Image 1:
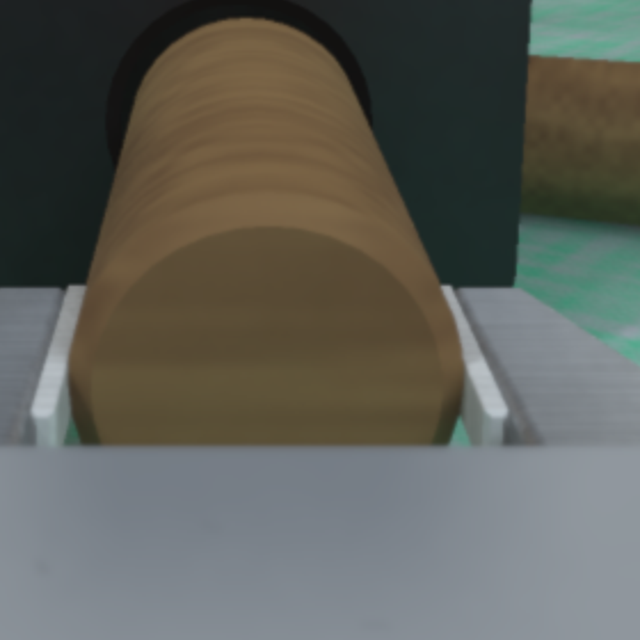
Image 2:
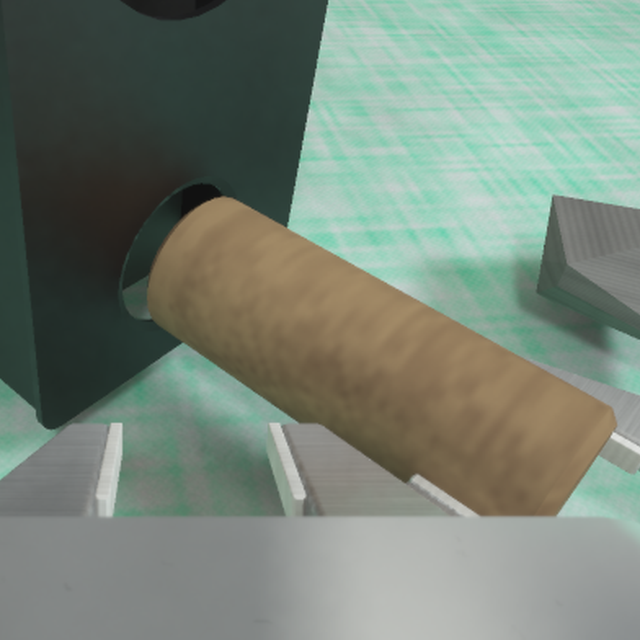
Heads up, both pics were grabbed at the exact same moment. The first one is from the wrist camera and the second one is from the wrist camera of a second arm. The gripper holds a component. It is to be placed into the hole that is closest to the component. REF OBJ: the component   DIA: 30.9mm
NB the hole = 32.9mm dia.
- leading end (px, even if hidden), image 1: (245, 128)
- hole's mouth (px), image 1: (238, 123)
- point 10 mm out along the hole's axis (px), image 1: (239, 142)
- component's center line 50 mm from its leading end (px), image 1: (255, 249)
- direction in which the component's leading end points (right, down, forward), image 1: [0.00, -0.24, 0.97]
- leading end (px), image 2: (192, 260)
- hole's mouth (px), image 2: (181, 256)
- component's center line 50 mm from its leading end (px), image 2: (393, 385)
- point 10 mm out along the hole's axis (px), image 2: (216, 278)
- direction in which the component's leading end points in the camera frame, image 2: [-0.72, -0.50, 0.49]
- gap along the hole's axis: 2.3 mm
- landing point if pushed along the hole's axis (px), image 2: (184, 255)
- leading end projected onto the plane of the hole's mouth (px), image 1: (245, 124)
